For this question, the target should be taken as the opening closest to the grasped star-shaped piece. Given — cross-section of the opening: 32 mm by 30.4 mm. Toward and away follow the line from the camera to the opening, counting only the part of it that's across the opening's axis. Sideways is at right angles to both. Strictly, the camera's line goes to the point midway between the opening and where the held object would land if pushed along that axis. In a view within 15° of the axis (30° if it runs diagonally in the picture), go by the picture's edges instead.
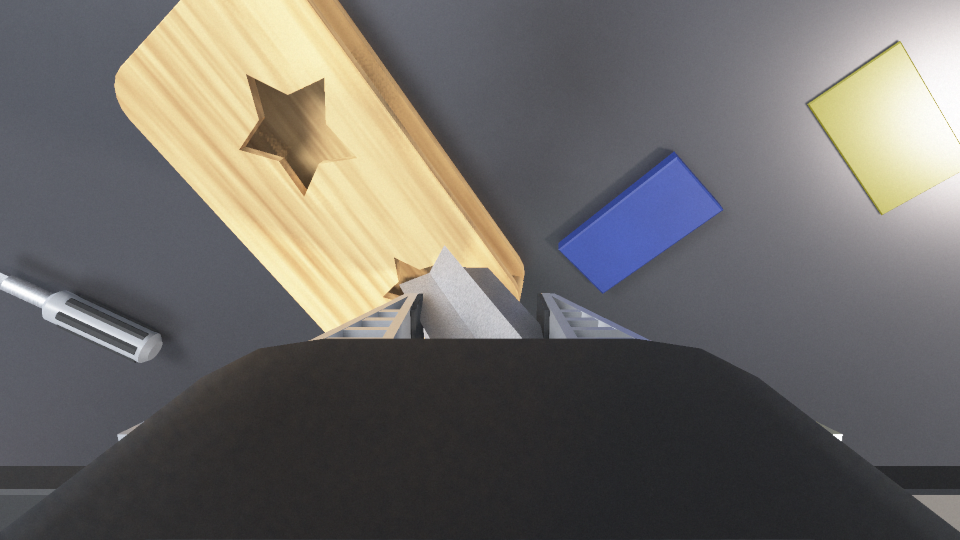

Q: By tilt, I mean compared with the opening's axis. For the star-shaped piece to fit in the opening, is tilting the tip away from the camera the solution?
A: No
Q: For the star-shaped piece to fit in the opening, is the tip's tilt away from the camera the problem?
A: Yes
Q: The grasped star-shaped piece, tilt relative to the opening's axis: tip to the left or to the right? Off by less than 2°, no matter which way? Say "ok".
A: Left
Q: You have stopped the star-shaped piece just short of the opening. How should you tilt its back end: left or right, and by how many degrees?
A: Left, 30°
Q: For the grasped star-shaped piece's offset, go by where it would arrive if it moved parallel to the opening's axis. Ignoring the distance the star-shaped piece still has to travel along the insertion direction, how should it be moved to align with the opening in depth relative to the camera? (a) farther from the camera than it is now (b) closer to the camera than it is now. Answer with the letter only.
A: a
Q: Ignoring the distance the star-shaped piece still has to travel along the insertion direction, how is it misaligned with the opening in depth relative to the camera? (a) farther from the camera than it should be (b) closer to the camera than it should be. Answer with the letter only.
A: b
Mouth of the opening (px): (420, 290)
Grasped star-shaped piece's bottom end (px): (445, 289)
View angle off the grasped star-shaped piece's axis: 36°
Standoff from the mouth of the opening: 22.5 mm
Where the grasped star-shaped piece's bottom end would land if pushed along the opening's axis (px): (458, 257)
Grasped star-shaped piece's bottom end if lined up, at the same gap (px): (403, 322)
